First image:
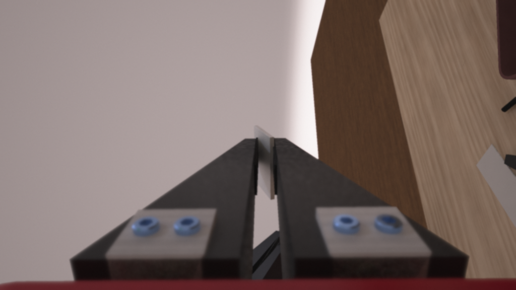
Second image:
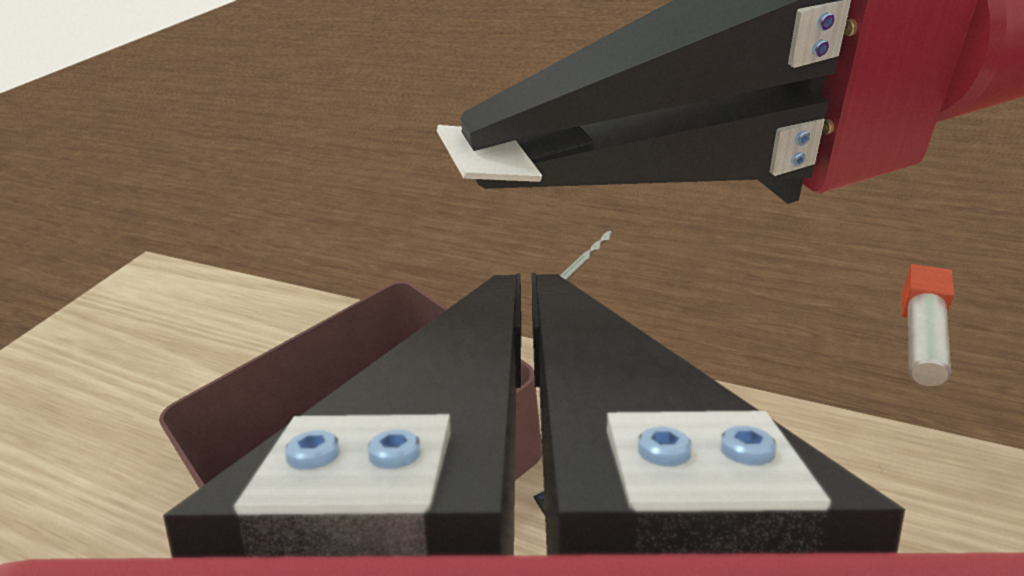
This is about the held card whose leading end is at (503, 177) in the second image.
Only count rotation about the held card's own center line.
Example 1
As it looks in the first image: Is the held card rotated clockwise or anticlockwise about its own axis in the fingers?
Anticlockwise
